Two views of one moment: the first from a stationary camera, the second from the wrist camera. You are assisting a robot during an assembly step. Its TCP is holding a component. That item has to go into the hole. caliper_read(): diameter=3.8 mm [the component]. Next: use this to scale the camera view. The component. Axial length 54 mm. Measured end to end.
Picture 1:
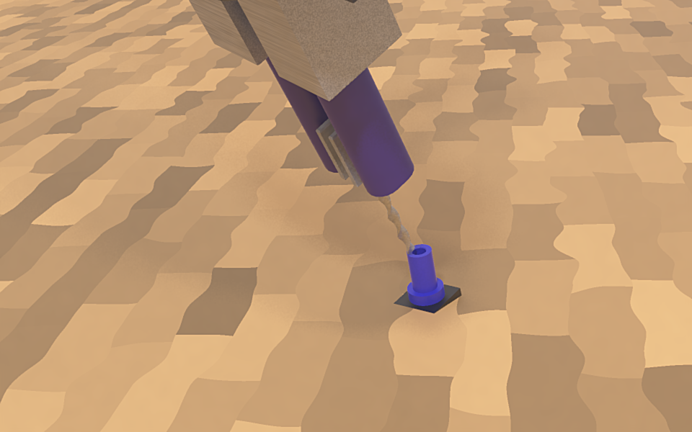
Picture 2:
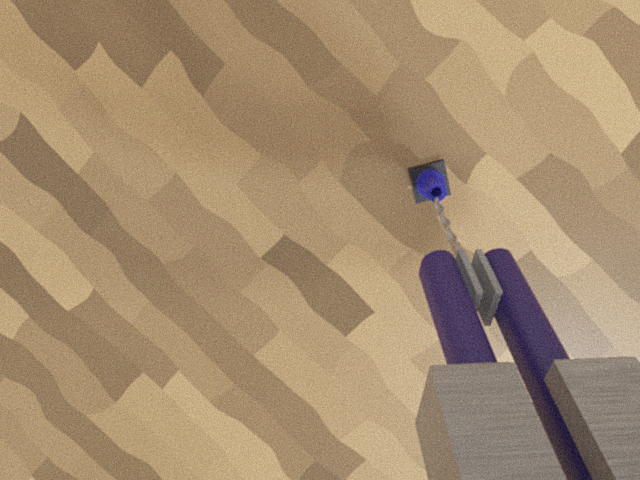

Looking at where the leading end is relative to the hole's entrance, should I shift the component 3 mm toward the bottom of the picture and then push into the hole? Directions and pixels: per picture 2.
Not yet. That move goes the wrong way. Tilt the component's tail end 7 degrees left and 19 degrees toward the top of the picture, pivoting on its leading end. Move the component 3 mm toward the top of the picture. Then guide it straight in.
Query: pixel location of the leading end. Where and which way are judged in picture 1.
[410, 250]
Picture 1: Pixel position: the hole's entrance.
[419, 250]
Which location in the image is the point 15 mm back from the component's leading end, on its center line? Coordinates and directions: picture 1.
[396, 221]
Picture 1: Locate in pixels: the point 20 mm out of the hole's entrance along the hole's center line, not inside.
[410, 199]
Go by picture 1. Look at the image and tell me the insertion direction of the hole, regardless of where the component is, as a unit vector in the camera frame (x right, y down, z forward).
[0.18, 0.87, 0.46]
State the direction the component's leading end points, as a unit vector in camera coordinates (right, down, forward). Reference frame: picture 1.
[0.36, 0.65, 0.67]
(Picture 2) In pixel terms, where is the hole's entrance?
[436, 192]
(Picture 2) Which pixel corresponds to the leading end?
[436, 200]
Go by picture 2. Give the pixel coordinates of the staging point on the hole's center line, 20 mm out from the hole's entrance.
[445, 205]
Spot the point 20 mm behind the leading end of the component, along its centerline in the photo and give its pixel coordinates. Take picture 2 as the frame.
[448, 229]
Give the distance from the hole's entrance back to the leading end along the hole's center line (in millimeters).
2
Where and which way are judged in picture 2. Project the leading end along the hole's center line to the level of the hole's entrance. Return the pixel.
[435, 199]
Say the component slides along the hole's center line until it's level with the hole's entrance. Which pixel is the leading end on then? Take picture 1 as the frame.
[411, 254]
